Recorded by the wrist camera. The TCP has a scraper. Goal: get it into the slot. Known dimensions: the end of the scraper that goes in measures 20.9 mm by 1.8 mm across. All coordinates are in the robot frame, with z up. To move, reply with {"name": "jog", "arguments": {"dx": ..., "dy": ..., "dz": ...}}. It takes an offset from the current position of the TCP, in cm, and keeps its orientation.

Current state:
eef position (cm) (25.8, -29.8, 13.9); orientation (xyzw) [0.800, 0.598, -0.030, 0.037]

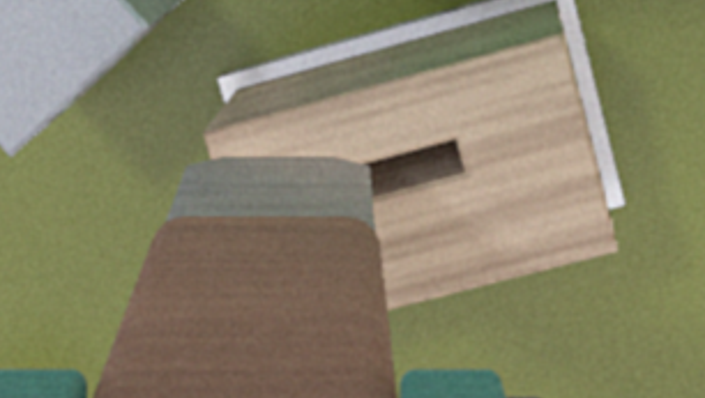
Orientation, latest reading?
[0.800, 0.598, -0.030, 0.037]

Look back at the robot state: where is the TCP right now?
(25.8, -29.8, 13.9)

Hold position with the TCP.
{"name": "jog", "arguments": {"dx": 0.0, "dy": 0.0, "dz": 0.0}}
